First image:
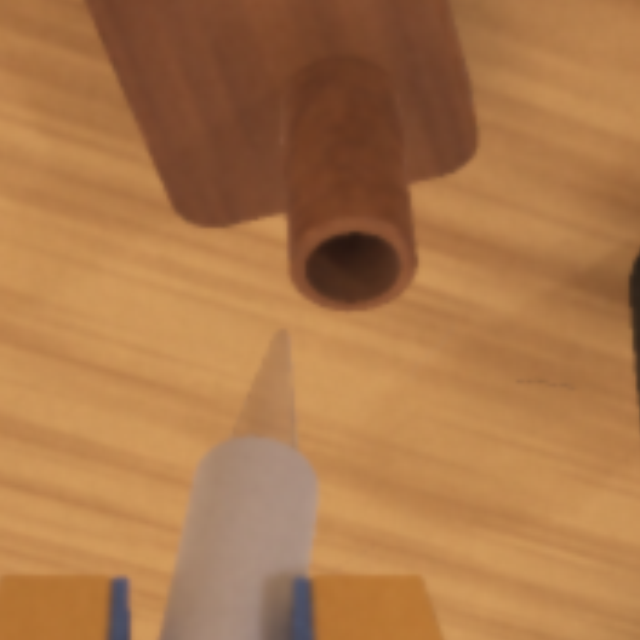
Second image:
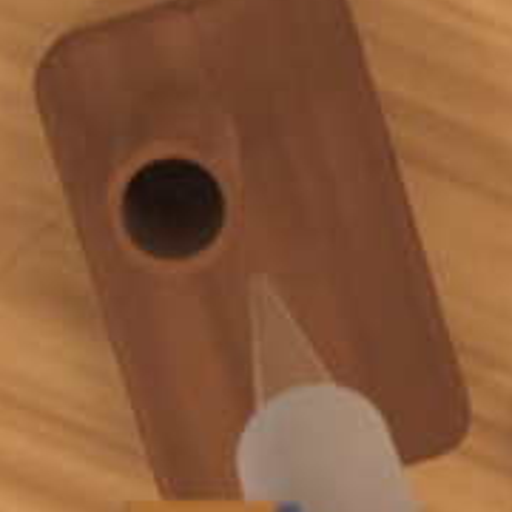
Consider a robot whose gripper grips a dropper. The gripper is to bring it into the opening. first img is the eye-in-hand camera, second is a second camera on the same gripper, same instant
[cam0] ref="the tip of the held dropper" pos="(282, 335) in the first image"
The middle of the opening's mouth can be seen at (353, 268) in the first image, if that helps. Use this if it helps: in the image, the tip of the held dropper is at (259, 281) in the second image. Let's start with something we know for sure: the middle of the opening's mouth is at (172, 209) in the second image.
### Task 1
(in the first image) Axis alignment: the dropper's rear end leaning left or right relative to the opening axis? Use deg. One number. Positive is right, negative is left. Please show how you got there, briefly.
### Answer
Tip at (282, 335)
30 mm back along its center line: (249, 523)
If it were straight, that would be at (292, 574)
The difference has a component of 37.8 px left
At about 11.58 px/mm, that's 37.8 / 11.58 = 3.3 mm
Its rear end leans asin(3.3 / 30) = 6° that way, so its tip points right
Final answer: -6
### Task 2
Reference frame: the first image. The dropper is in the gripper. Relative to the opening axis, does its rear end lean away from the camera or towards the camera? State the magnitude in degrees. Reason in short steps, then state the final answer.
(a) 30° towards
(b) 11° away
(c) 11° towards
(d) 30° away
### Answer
If it were straight, the dropper would be seen about 44° from end-on
It's seen about 33° from end-on
Its rear end leans 44 - 33 = 11° towards the camera, so its tip points away from the camera
Final answer: c
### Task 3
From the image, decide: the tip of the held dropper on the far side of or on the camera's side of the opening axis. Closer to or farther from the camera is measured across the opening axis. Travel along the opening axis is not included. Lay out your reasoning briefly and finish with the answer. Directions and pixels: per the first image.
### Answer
The first image: tip at (282, 335), opening at (353, 268)
The second image: tip at (259, 281), opening at (172, 209)
Let g be the gap along the axis, d the offset away from the first image's camera, and s the offset to the right in the first image
s ≈ -7.5 mm
In the first image it looks 6.0 mm out along the axis: 0.68 g + 0.73 d + 0.02 s = 6.0
In the second image it looks 5.6 mm out along the axis: 0.26 g - 0.95 d + 0.16 s = 5.6
Solving: g = 12.9 mm, d = -3.6 mm
Final answer: camera's side
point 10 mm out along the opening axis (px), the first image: (358, 335)
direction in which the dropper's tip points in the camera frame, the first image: [0.12, -0.56, 0.82]
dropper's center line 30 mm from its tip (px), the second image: (327, 497)
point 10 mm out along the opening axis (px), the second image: (170, 238)
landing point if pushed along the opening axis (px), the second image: (254, 239)
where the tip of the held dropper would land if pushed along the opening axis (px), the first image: (278, 247)
